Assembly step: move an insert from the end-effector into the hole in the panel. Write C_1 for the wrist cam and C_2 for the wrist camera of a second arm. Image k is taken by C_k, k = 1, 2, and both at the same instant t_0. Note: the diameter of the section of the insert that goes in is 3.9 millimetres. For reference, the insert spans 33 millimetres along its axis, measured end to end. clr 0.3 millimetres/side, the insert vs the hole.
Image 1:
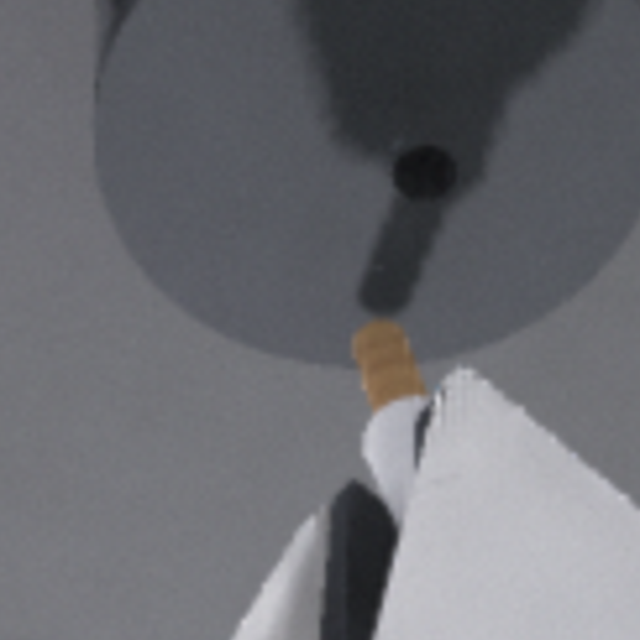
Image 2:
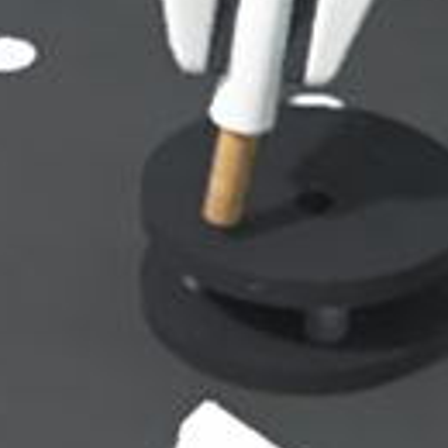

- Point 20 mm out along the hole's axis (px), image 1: (459, 360)
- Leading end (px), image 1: (379, 342)
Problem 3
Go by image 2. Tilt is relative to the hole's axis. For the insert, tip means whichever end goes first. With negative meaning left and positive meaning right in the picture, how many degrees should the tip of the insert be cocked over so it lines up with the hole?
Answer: 8.2°
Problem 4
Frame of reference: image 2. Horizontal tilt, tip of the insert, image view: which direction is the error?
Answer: Left
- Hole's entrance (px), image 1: (424, 173)
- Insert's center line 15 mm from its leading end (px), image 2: (248, 90)
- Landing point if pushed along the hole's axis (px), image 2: (220, 235)
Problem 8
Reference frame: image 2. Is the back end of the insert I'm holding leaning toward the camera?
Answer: No.
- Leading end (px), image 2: (221, 215)
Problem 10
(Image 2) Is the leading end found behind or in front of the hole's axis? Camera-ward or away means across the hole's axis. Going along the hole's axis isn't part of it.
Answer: In front
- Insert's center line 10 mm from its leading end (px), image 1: (406, 420)
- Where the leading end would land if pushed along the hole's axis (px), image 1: (376, 320)
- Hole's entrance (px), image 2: (314, 202)
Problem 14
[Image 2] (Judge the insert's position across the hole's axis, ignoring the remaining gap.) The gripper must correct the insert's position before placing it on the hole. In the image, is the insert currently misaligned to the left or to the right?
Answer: To the left
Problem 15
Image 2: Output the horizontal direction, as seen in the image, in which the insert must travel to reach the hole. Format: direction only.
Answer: right
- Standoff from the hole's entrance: 2.5 mm
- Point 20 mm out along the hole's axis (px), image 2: (328, 37)
